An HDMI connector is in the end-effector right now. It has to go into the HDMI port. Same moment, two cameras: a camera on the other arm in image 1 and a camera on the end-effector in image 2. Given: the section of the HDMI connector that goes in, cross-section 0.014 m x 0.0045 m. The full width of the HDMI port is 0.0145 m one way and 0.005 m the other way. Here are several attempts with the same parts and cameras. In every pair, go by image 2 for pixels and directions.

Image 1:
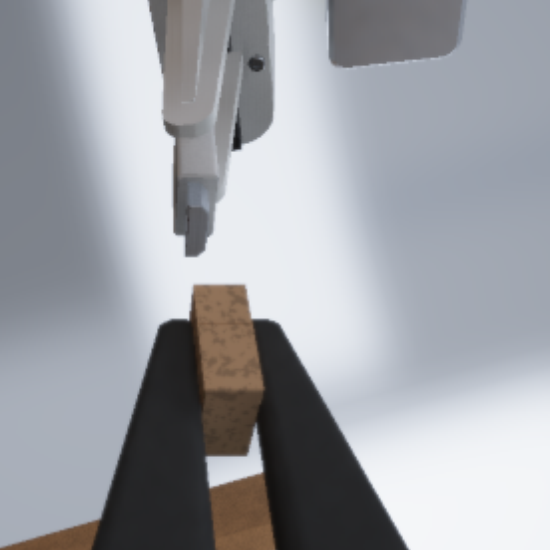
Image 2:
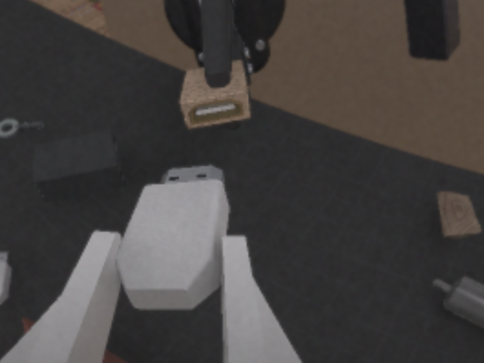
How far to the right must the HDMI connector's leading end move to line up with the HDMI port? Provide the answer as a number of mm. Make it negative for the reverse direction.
4
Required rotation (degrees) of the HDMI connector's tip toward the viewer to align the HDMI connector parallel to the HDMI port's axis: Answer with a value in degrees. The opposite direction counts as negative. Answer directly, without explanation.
2
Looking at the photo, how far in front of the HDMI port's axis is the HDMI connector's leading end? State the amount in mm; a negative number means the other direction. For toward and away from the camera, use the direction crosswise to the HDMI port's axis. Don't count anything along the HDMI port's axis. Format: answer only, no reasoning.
-2
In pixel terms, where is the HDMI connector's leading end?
(192, 174)
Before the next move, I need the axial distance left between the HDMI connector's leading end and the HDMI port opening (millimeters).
29 mm

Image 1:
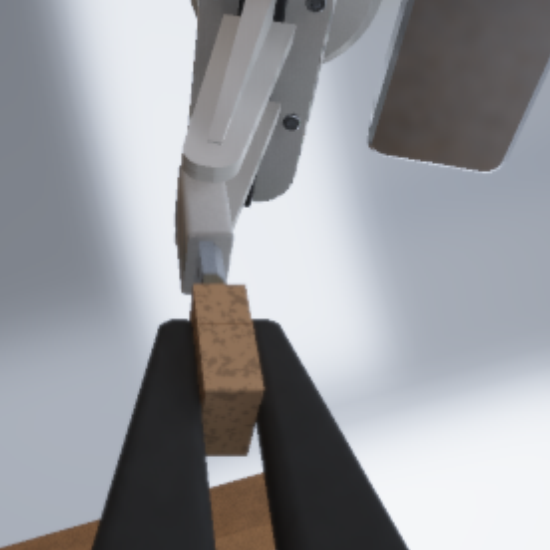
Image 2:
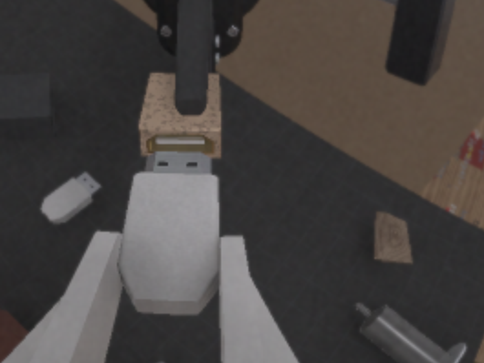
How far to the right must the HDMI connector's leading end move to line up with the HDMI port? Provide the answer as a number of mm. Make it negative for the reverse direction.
0
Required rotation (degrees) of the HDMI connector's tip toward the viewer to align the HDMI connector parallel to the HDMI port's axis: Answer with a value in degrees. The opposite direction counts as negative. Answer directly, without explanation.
0
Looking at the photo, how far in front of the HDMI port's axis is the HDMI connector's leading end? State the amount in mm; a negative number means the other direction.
0
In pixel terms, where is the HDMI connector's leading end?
(179, 158)
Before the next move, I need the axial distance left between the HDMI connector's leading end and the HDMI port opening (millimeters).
5 mm

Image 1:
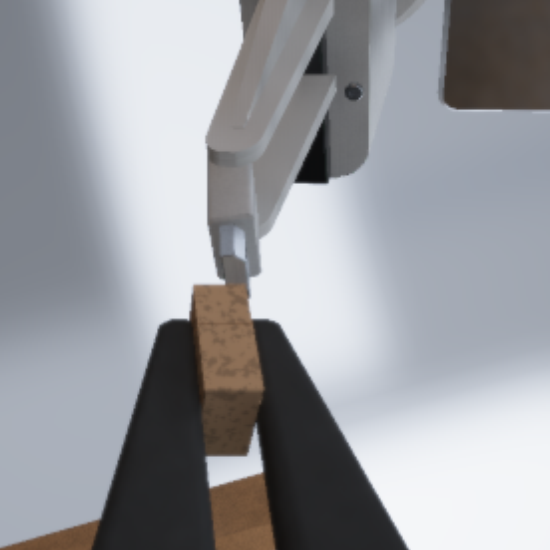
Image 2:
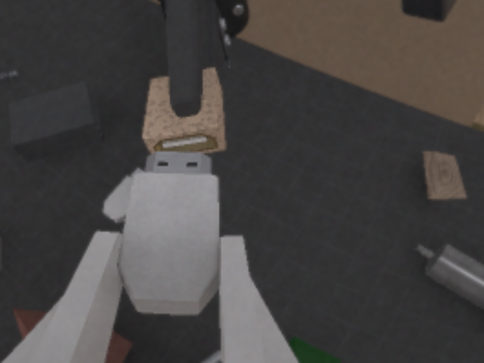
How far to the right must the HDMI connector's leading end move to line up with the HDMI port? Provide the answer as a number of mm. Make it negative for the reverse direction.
1
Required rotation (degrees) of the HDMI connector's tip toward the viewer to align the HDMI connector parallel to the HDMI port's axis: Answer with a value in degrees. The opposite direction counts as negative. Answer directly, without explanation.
5
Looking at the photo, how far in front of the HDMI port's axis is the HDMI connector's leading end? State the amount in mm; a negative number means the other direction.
5
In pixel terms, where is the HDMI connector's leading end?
(179, 158)
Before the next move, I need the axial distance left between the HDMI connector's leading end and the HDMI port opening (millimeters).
9 mm
